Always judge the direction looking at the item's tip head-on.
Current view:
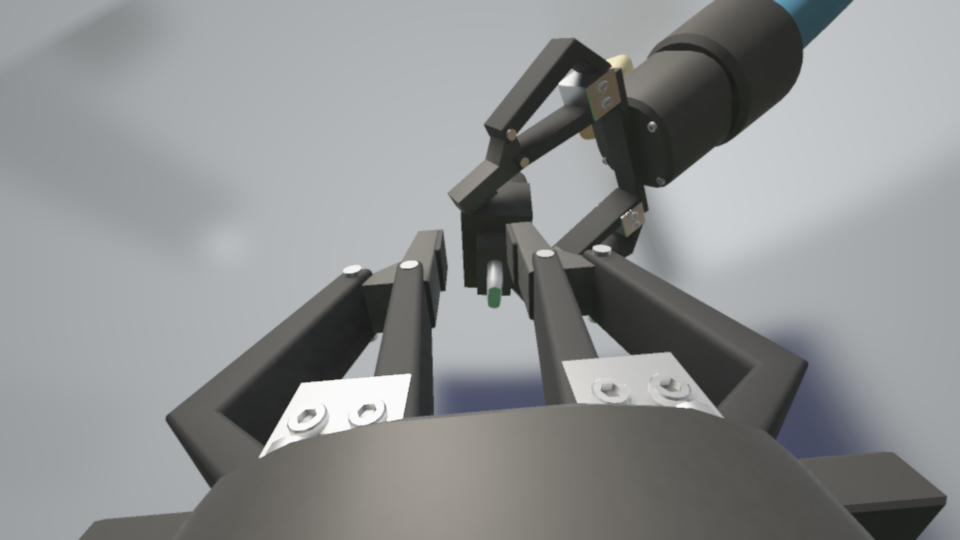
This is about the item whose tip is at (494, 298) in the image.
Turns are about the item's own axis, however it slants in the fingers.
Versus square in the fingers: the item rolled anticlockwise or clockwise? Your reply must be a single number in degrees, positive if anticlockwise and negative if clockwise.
-27
